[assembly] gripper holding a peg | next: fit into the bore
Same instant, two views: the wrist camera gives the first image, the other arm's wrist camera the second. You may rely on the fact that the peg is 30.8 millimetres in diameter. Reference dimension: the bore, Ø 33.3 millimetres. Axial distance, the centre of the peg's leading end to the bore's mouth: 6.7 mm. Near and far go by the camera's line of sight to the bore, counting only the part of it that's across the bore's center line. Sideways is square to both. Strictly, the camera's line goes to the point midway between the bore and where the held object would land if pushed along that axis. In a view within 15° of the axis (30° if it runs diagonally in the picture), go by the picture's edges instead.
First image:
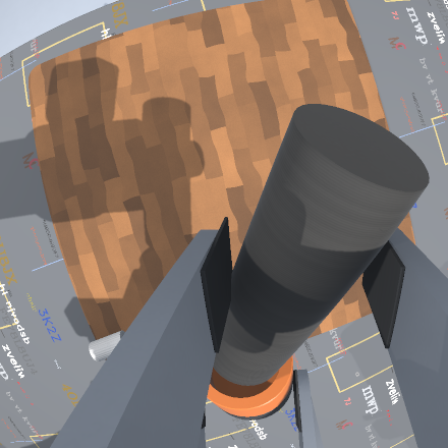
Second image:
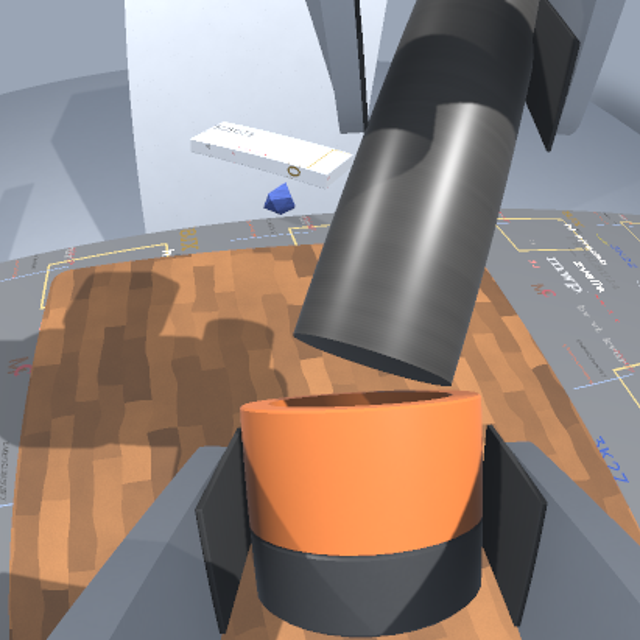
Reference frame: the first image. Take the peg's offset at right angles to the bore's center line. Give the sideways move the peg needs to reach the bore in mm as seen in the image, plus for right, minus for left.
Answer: -3.2 mm
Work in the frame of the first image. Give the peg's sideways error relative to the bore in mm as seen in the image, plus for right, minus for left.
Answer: +3.2 mm
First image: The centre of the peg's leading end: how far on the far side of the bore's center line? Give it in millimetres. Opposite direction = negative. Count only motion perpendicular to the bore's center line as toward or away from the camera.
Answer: 1.1
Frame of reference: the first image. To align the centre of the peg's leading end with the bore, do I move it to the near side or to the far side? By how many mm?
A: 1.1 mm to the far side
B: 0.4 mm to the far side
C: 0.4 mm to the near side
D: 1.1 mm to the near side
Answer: D
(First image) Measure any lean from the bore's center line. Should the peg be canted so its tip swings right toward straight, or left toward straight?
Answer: Right
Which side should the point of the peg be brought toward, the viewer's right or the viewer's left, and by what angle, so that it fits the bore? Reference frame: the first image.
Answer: The viewer's right, 21°
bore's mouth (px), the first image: (240, 360)
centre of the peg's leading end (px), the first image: (244, 350)
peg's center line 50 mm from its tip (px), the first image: (285, 282)
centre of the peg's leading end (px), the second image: (371, 360)
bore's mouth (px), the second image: (360, 398)
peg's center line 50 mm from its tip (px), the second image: (441, 136)
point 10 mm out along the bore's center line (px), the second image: (357, 343)
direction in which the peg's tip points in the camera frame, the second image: [-0.30, 0.95, -0.02]
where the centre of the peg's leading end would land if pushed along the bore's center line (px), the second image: (373, 396)
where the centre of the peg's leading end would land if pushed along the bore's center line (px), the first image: (246, 355)
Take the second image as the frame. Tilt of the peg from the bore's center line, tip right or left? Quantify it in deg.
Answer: left, 21°
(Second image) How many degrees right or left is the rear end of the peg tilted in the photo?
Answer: 21° right.
